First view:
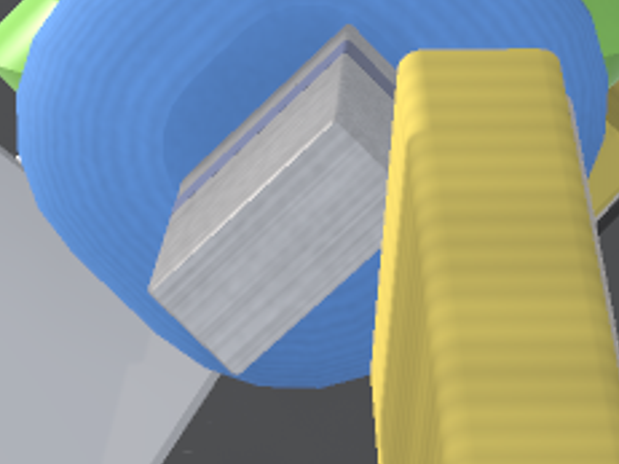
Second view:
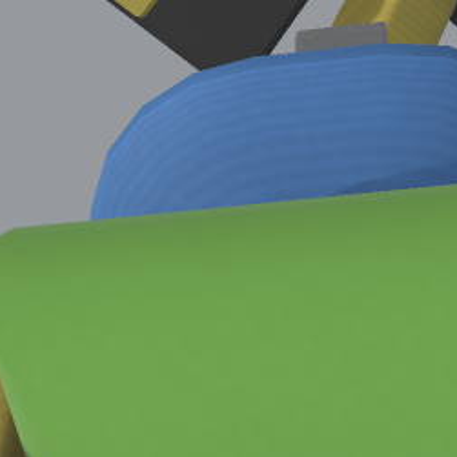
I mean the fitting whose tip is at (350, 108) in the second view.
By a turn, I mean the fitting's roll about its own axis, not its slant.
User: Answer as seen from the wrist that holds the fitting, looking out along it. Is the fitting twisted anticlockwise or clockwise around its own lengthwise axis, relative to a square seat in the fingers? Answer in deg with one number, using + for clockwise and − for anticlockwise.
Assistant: -6
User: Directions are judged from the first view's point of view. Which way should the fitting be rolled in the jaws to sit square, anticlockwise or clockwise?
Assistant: anticlockwise
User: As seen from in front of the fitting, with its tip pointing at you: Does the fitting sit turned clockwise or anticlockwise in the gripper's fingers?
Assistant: clockwise
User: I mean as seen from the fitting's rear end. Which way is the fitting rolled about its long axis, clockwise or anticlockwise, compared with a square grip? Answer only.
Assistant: anticlockwise
